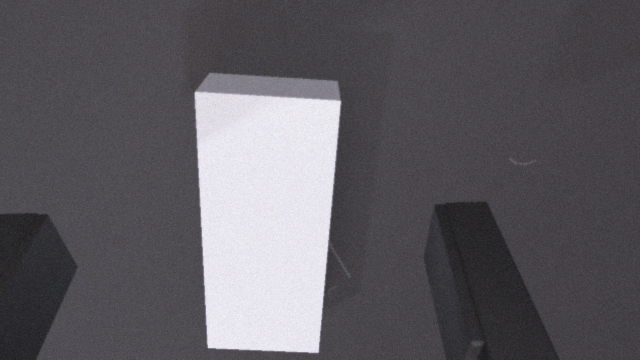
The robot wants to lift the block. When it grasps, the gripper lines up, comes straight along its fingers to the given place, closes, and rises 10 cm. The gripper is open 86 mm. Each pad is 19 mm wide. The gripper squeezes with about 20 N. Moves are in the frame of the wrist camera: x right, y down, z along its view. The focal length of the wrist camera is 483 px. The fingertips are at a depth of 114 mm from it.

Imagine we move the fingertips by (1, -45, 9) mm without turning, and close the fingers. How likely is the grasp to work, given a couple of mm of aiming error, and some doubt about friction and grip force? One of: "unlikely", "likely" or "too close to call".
unlikely

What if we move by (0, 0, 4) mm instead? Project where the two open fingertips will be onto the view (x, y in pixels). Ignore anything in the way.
(73, 238) and (424, 230)

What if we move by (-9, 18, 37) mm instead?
(98, 281) and (372, 275)

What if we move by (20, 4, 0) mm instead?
(148, 257) and (511, 248)

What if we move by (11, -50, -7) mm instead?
(96, 18) and (483, 8)
